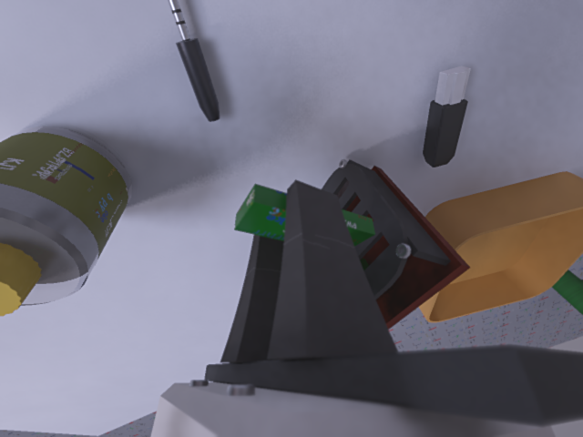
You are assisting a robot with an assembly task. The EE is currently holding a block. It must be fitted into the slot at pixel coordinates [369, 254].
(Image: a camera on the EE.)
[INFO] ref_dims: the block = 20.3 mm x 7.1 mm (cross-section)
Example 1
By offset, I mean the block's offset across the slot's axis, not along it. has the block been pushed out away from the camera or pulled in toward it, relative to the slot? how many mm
pulled in toward the camera, 3.1 mm
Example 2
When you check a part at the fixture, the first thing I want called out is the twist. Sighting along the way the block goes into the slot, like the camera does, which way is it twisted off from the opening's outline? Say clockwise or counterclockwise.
clockwise
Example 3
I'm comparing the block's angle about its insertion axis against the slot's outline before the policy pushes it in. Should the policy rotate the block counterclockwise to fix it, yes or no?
Yes.
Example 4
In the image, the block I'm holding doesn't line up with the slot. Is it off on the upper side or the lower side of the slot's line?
upper
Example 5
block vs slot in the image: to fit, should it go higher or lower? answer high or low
low
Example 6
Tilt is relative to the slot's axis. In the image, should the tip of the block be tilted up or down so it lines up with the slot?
down
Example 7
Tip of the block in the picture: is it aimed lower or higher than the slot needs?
higher
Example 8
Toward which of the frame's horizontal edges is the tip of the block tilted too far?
Toward the top edge
